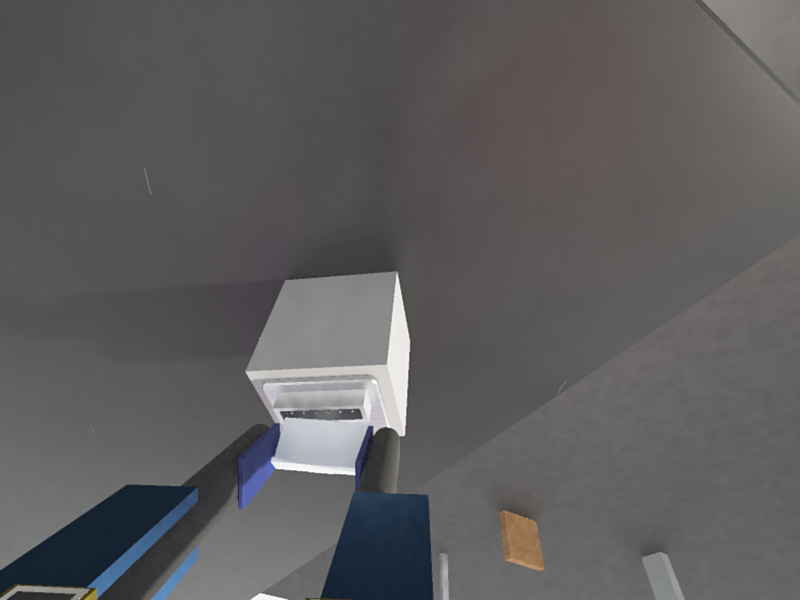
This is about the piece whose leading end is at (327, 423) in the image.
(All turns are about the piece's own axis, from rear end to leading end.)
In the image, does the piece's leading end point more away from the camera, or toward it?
Away
